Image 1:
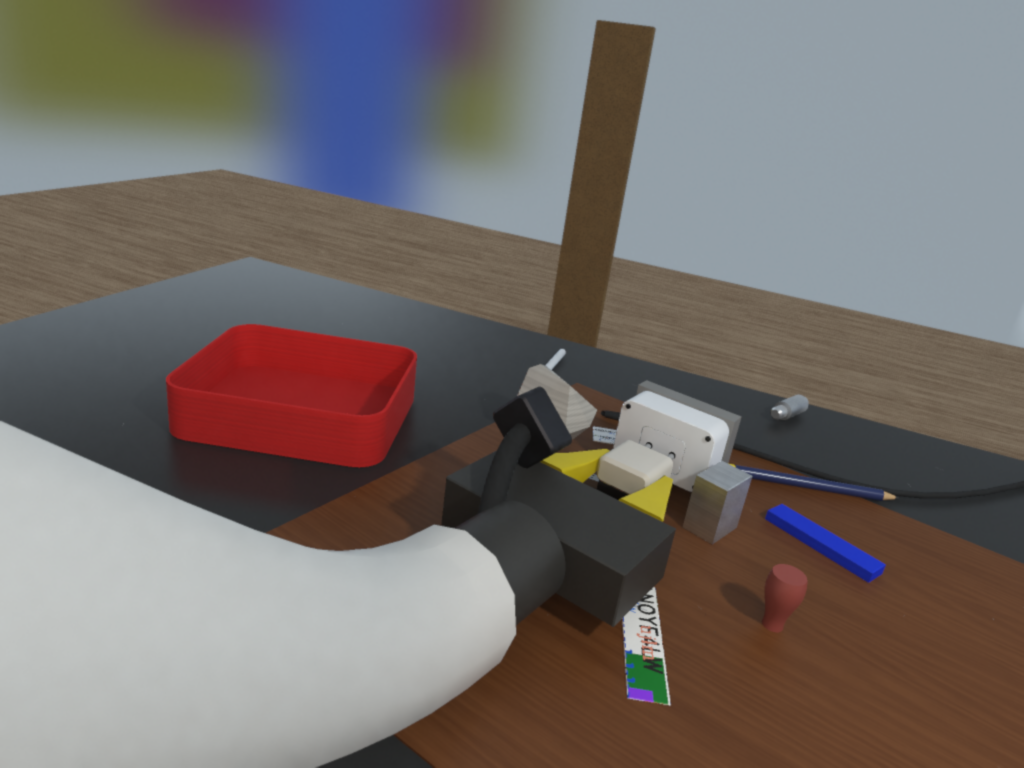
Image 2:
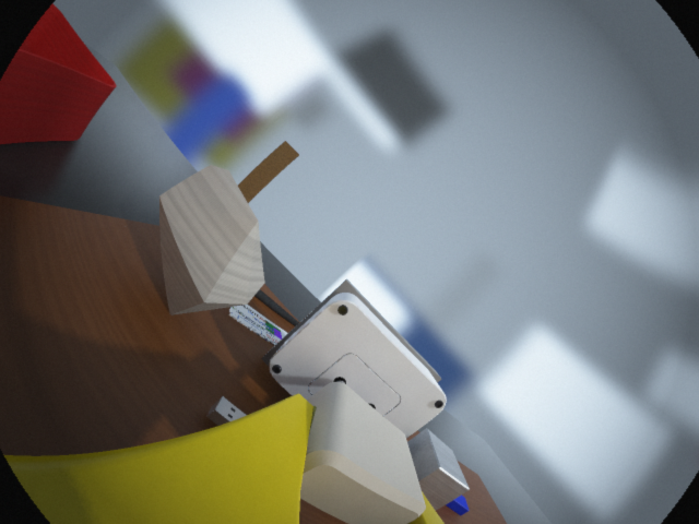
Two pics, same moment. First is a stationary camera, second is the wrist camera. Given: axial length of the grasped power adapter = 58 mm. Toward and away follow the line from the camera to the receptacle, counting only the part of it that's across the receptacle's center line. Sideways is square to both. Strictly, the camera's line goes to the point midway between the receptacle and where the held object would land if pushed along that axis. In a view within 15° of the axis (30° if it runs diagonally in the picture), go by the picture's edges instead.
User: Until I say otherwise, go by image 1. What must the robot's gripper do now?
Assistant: It's lined up and straight, so slide it straight in.
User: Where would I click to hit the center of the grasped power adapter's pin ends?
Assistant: [660, 451]
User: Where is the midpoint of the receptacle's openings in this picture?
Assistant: [660, 450]
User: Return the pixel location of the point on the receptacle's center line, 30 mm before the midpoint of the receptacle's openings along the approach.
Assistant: [641, 464]
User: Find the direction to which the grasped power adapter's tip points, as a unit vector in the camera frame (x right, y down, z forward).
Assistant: [0.60, -0.25, 0.76]
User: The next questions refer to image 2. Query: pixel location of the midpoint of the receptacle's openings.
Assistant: [354, 395]
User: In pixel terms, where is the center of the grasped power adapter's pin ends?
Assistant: [355, 398]
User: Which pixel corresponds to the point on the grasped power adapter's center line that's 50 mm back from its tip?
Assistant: [355, 484]
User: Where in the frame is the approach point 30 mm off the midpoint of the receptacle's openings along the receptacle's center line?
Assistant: [354, 438]
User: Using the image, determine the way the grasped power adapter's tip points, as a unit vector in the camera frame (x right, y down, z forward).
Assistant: [0.00, 0.00, 1.00]
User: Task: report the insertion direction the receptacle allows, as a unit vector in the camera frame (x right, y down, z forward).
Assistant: [0.00, 0.00, 1.00]
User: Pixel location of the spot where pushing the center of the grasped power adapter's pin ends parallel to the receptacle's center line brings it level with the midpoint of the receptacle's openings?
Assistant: [355, 396]
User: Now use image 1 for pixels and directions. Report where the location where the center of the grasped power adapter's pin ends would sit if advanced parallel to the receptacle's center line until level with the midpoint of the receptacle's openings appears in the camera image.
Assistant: [661, 450]
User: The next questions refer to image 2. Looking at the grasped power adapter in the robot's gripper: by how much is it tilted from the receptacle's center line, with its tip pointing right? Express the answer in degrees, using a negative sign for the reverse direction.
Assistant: 0
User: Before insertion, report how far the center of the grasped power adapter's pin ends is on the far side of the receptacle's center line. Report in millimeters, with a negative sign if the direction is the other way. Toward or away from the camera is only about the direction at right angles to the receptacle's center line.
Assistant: 0.3
